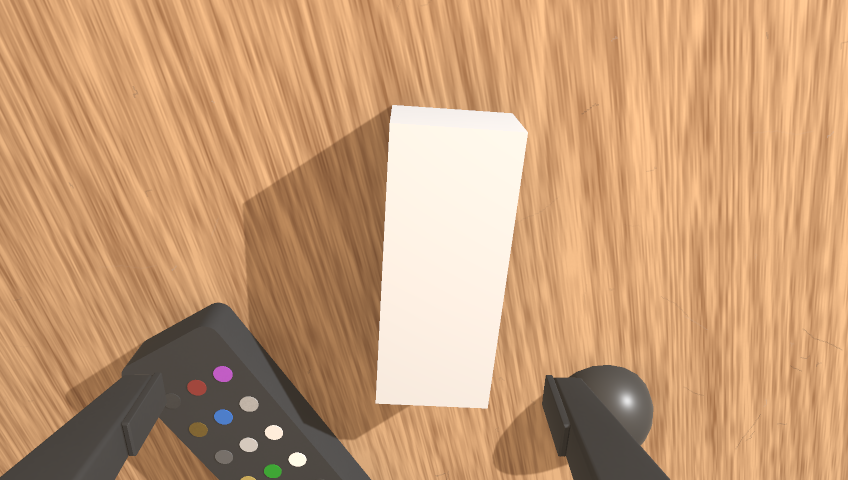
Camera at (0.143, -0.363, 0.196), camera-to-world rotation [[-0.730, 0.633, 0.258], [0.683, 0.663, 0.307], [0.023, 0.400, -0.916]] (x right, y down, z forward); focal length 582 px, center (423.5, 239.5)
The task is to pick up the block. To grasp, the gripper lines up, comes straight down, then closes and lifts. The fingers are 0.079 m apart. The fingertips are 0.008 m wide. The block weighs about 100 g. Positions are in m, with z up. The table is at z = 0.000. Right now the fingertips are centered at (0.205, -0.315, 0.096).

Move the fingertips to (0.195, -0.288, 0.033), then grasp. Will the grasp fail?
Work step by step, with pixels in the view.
Open fingertips: (328, 293) and (576, 295)
Their height above the table: 0.033 m
Way in: clear.
Between the pads: nothing. They close 0.005 m short of it.
Answer: Yes.
